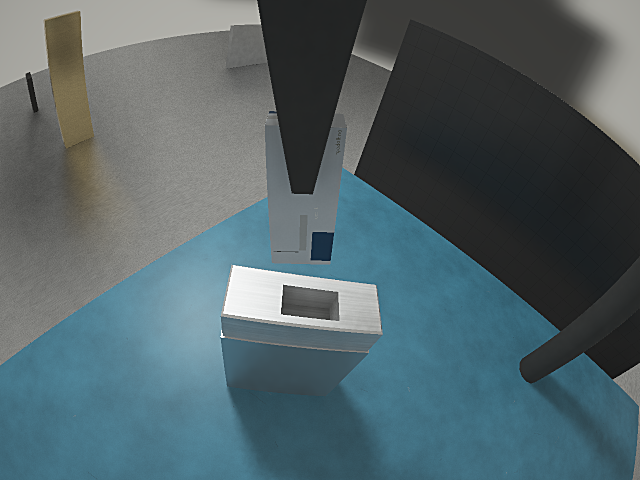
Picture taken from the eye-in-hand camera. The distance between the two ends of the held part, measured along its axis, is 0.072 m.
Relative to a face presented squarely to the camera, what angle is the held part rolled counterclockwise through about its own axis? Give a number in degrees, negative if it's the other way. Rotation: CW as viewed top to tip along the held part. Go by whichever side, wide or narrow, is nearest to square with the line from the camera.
0
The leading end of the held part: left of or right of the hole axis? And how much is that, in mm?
left, 14.2 mm
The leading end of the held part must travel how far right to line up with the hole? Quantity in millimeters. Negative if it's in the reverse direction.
14.2
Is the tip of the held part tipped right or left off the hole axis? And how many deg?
right, 10 deg
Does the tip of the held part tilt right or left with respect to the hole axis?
right
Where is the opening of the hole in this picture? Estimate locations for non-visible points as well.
(310, 302)
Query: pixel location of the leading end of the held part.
(301, 253)
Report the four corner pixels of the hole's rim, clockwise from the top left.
(283, 284), (338, 291), (339, 321), (280, 314)
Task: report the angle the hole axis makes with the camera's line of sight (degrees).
33 deg
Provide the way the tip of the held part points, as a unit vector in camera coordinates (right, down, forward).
[-0.06, 0.72, 0.69]
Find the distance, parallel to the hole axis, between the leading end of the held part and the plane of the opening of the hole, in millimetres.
44.4 mm
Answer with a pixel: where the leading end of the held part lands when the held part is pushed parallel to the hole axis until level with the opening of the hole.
(288, 298)
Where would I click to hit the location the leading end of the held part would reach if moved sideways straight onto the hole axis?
(328, 259)
